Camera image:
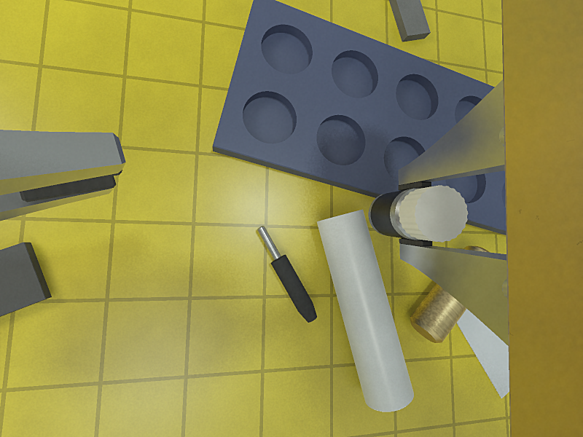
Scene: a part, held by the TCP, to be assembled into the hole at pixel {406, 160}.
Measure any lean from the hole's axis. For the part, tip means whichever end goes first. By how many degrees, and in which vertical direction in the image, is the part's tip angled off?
3° up
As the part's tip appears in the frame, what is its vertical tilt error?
Tip tilted up
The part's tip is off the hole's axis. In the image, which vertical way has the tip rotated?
Up
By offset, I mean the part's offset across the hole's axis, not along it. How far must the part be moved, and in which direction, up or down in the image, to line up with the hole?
23 mm up
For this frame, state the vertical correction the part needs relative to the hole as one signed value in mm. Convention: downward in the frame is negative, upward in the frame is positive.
+23 mm
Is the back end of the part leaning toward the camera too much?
Yes
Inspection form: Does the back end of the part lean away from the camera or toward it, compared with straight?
The back end leans 8° toward the camera.
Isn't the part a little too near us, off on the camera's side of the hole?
Yes
